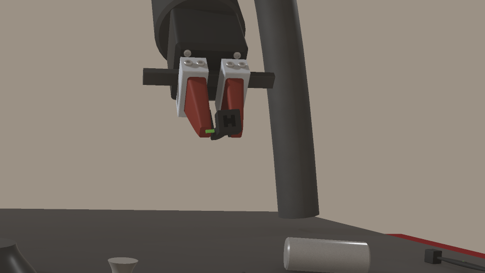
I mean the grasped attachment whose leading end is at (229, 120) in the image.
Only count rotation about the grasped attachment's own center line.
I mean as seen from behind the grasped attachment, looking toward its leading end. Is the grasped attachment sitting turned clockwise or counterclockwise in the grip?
Clockwise
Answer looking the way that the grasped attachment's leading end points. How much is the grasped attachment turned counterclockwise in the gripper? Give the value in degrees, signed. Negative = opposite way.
-5
